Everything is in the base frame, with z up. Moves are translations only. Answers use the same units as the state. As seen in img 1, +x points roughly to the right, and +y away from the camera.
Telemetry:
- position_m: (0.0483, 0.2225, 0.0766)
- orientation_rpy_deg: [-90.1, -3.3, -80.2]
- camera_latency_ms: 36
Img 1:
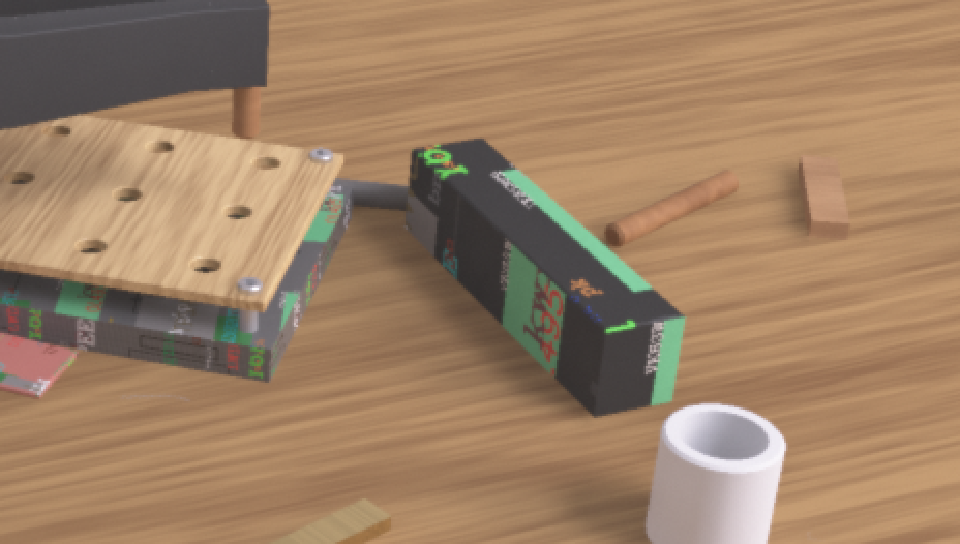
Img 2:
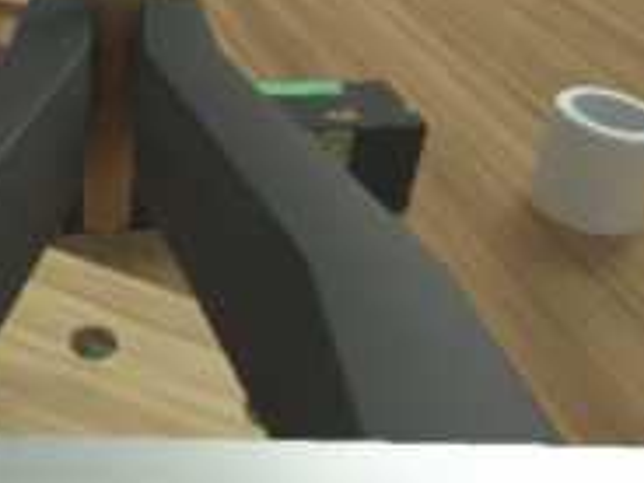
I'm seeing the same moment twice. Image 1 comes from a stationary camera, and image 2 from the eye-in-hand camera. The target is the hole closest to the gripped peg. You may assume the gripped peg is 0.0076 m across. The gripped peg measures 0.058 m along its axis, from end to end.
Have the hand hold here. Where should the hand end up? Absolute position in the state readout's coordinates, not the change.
(0.0483, 0.2225, 0.0766)
